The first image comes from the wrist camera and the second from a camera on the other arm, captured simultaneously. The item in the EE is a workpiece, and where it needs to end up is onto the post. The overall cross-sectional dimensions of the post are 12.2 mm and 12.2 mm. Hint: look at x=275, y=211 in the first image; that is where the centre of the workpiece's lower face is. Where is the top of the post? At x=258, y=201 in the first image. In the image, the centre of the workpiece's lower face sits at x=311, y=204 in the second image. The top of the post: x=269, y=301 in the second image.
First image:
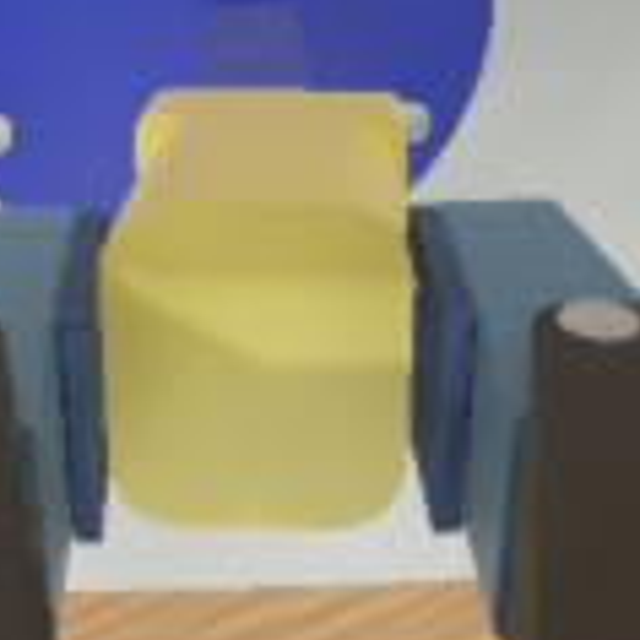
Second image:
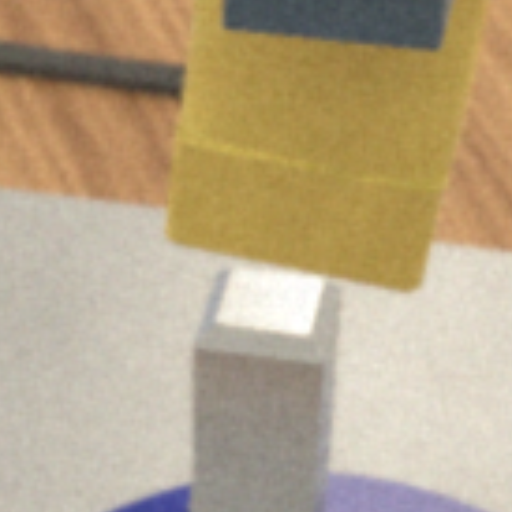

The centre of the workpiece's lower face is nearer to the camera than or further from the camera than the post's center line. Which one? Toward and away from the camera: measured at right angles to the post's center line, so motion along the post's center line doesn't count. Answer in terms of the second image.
Nearer
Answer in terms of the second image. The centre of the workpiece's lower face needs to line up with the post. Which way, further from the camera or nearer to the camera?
Further
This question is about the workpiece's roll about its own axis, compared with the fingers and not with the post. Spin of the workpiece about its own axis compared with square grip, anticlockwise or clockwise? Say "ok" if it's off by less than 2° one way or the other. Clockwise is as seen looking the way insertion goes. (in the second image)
ok
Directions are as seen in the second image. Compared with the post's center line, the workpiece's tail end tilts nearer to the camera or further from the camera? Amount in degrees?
Further, 2.6°
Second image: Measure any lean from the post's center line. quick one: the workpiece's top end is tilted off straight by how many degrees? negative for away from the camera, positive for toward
-2.6°
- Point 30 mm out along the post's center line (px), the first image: x=263, y=331
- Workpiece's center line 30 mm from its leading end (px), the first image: x=261, y=329
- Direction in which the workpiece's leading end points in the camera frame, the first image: [0.02, -0.33, 0.94]
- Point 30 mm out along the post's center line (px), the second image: x=282, y=12
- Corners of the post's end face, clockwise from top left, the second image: x=233, y=268, x=322, y=280, x=308, y=334, x=216, y=322
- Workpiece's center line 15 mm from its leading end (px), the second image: x=336, y=51
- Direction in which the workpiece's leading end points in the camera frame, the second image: [-0.12, 0.75, 0.66]
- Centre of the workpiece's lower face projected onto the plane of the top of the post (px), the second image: x=305, y=315
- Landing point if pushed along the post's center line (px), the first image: x=272, y=166
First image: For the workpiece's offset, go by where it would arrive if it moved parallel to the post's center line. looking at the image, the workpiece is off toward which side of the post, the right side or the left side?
the right side
